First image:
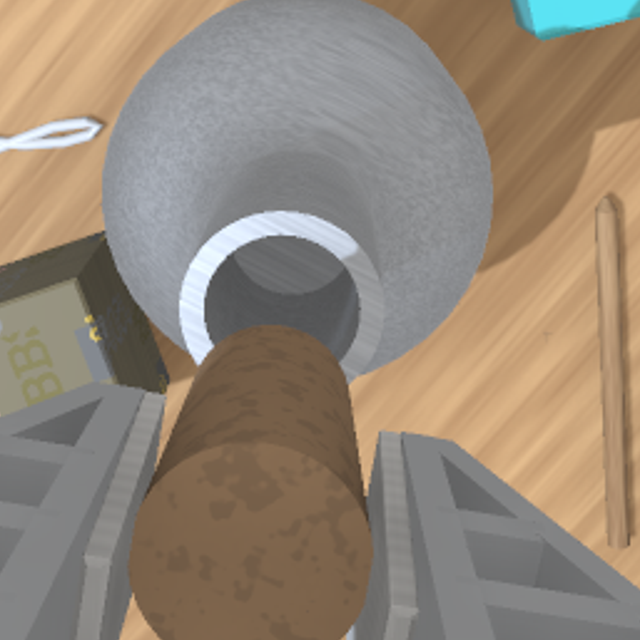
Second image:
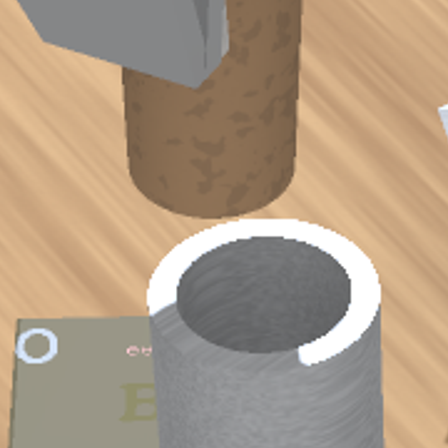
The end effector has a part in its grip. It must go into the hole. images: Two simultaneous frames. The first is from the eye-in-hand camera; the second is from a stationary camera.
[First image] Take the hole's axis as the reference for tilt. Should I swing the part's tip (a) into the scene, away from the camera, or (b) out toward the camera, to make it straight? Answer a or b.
b
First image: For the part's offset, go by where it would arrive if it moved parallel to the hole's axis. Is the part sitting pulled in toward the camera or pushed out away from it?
Pushed out away from the camera, 5.0 mm.
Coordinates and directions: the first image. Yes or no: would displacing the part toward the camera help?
Yes
